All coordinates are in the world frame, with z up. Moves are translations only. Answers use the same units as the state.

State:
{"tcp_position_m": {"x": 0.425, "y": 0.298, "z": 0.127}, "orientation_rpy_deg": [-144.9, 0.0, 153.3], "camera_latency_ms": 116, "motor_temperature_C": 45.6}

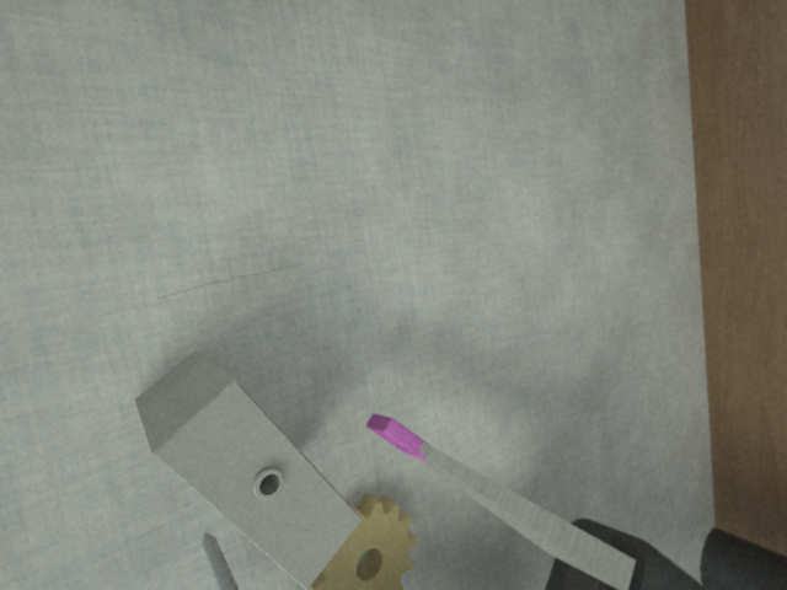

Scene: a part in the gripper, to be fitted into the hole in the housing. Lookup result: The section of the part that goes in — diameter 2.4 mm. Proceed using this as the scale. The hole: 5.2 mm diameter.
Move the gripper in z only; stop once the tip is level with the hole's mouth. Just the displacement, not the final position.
{"x": 0.000, "y": 0.000, "z": -0.018}

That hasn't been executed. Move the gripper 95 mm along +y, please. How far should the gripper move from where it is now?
{"x": 0.000, "y": 0.095, "z": 0.000}
